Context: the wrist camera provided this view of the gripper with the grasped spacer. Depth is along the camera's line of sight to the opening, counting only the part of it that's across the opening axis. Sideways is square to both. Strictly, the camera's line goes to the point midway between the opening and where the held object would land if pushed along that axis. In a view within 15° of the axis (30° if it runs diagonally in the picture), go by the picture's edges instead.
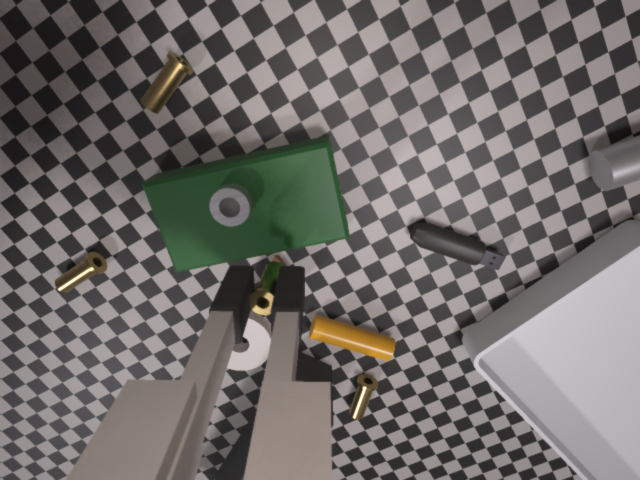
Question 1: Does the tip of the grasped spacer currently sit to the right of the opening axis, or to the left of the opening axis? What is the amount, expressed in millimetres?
right, 29.7 mm
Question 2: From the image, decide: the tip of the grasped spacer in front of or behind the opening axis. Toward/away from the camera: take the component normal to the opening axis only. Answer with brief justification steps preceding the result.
Tip at (275, 269), opening at (229, 207)
Gap along the axis ≈ 3.3 mm
Pushed straight in, it lands at (275, 266)
Its miss has a component of 37.7 px away from the viewer
Scale that way ≈ 1.98 px/mm
Offset = 37.7 / 1.98 = 19.0 mm
=> behind
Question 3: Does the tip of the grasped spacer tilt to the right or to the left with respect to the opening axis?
right
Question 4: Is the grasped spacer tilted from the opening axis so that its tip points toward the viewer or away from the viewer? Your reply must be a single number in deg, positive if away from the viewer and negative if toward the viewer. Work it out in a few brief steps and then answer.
Tip at (275, 269)
20 mm back along its center line: (265, 294)
If it were straight, that would be at (270, 290)
The difference has a component of 5.8 px away from the viewer
At about 2.06 px/mm, that's 5.8 / 2.06 = 2.8 mm
Its back end leans asin(2.8 / 20) = 8° that way, so its tip points toward the viewer
=> -8
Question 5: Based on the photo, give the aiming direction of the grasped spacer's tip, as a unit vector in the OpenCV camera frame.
[0.11, -0.48, 0.87]
